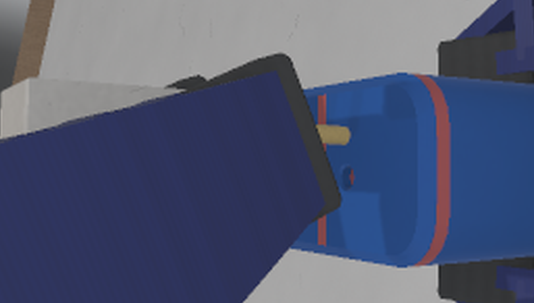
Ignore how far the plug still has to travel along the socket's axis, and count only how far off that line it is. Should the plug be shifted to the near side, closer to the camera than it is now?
No

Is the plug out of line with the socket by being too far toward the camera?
Yes

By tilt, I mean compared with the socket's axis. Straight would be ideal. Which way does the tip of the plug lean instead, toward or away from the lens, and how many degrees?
Away from the lens, 2°

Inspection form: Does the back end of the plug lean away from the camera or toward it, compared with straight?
The back end leans 2° toward the camera.

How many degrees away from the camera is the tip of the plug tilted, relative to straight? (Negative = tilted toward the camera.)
2°

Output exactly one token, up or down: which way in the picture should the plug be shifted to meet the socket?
down

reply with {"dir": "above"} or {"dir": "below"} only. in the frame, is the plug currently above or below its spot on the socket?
{"dir": "above"}

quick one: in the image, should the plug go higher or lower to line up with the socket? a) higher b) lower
b

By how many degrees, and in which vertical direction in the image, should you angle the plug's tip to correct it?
2° up
